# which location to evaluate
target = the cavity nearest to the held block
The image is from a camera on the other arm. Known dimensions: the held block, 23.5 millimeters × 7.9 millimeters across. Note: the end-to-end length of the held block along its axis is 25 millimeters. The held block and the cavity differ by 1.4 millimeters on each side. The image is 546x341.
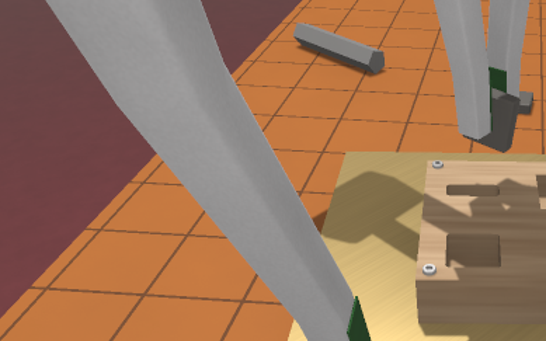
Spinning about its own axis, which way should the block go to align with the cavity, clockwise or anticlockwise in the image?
It should go anticlockwise.
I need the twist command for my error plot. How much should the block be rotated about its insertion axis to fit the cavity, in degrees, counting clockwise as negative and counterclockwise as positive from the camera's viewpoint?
29°
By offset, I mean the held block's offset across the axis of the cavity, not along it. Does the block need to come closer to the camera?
Yes.
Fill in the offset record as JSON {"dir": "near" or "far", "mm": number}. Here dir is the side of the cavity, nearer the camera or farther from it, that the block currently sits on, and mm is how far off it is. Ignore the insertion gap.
{"dir": "far", "mm": 4.2}
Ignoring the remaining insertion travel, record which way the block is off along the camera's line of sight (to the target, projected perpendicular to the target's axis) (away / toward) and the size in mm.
Away, 4.2 mm
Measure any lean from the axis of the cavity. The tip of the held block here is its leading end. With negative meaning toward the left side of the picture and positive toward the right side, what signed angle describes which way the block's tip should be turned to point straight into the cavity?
+7°
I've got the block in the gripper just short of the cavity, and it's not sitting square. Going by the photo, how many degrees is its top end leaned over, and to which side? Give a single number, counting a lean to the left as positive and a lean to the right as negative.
-7°
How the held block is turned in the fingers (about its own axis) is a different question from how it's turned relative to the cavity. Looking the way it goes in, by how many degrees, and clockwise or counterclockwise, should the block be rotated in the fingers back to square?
It should be rotated 10° clockwise back to square.
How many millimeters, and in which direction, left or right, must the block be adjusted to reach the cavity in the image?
6.0 mm, left
